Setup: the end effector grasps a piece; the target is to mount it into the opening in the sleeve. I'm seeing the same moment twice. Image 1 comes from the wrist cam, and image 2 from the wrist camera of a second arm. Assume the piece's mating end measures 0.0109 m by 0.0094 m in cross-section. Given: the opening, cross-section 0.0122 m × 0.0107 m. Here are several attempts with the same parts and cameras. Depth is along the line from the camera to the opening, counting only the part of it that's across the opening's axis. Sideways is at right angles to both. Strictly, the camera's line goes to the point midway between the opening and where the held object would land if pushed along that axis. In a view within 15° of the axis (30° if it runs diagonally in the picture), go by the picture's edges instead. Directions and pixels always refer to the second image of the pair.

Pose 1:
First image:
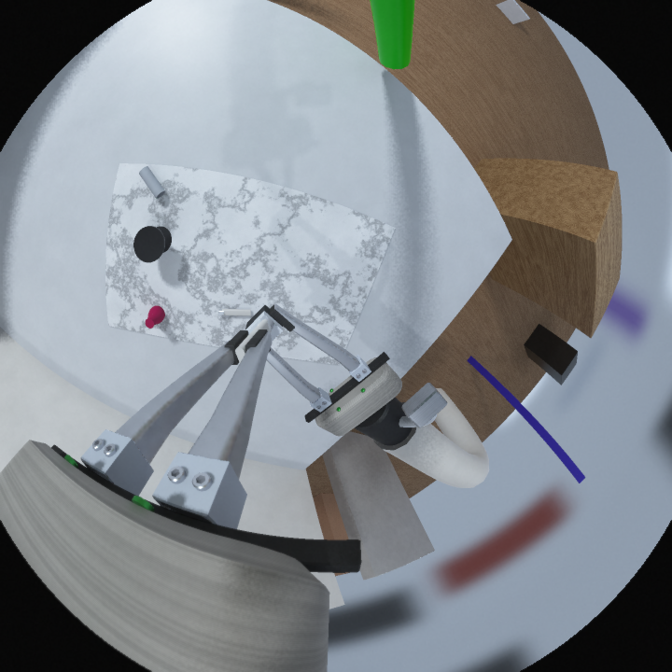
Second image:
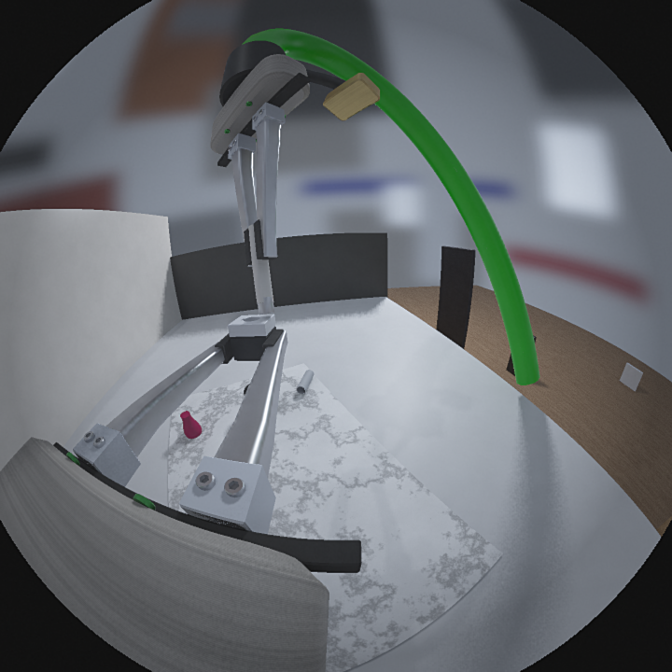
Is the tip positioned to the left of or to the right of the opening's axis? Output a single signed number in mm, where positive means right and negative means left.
9.9
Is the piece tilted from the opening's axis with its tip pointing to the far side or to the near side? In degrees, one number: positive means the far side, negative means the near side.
-16
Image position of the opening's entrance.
(251, 319)
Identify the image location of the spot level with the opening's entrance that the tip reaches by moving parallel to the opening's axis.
(267, 317)
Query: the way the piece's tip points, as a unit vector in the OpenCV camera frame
[0.15, 0.98, 0.09]

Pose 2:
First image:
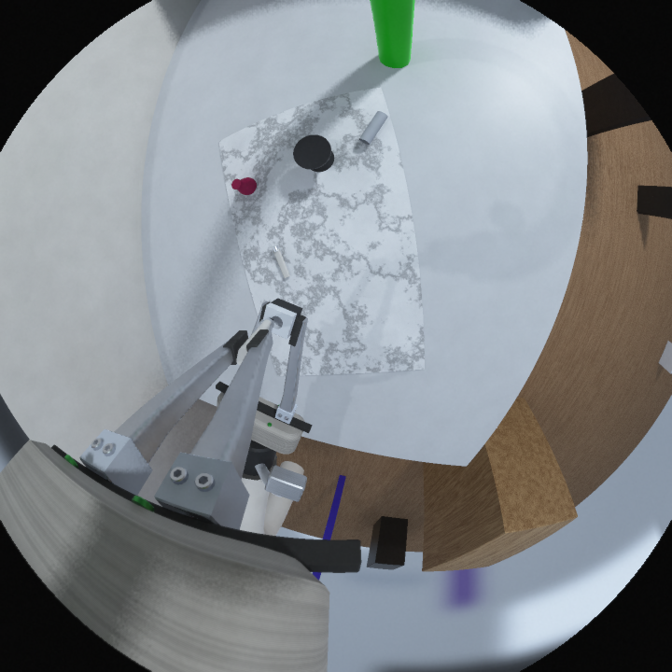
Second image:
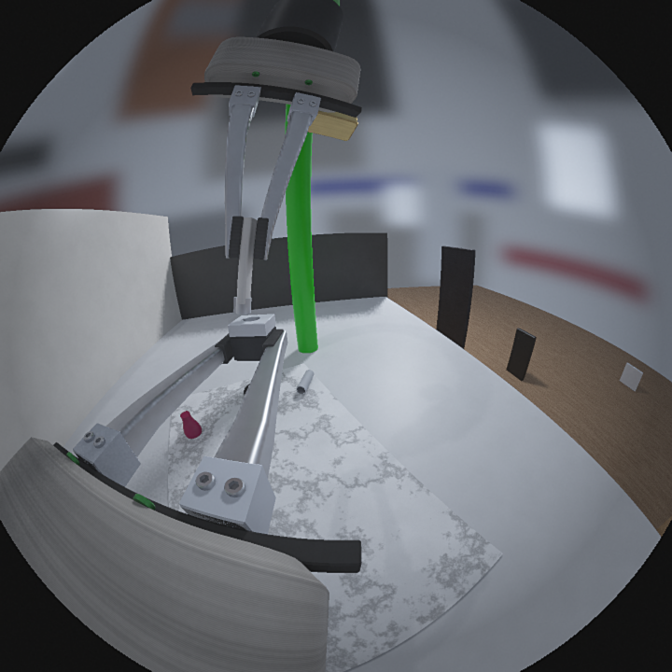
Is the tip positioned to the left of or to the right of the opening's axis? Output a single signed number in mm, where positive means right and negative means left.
-4.7
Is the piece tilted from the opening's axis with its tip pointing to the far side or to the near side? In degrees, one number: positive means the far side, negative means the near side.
0
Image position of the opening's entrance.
(251, 319)
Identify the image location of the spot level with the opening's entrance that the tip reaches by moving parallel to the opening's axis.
(244, 320)
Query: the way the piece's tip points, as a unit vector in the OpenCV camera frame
[-0.12, 0.95, 0.27]

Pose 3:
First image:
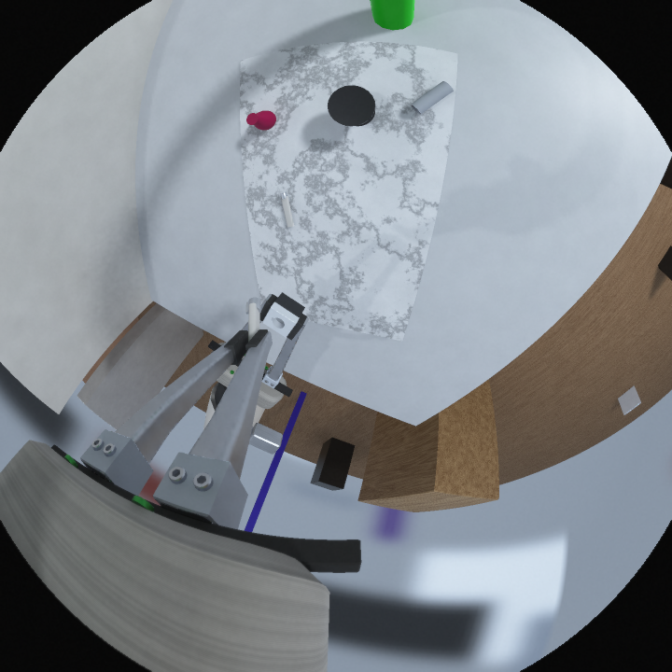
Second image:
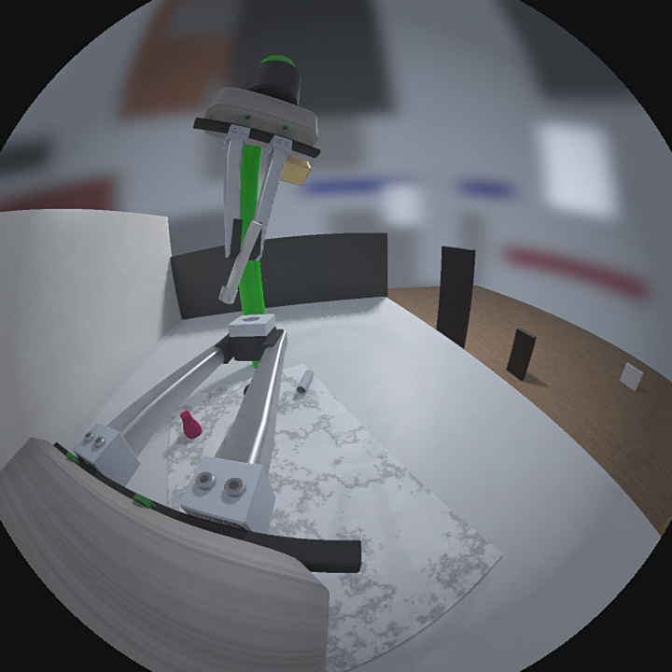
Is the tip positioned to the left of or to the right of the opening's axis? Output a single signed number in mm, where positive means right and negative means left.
-14.4
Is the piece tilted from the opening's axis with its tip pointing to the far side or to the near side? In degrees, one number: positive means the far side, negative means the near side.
16
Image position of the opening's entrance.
(251, 319)
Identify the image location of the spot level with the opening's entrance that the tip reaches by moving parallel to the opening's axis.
(229, 314)
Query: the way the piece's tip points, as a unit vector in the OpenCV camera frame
[-0.45, 0.82, 0.35]
